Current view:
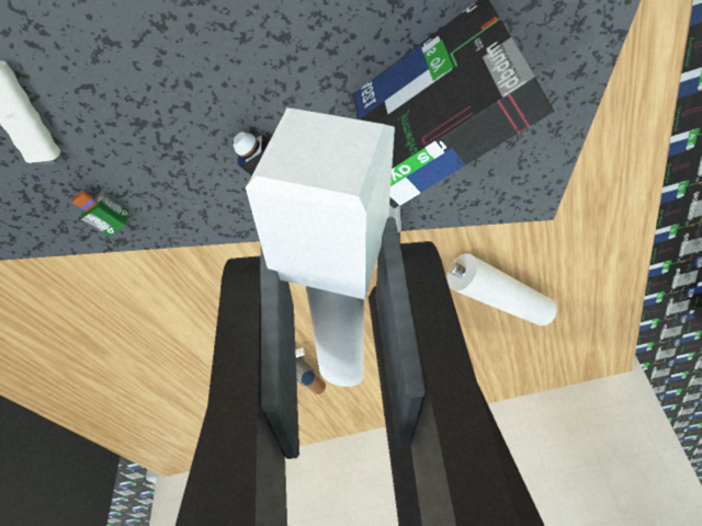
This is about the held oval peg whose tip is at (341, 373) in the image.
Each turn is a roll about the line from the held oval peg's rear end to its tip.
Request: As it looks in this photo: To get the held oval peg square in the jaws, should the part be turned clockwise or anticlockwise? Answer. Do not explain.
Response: Anticlockwise
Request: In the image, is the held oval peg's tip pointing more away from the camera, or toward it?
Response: Away
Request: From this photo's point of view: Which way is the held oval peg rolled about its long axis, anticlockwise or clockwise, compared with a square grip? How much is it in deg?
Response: Clockwise, 21°
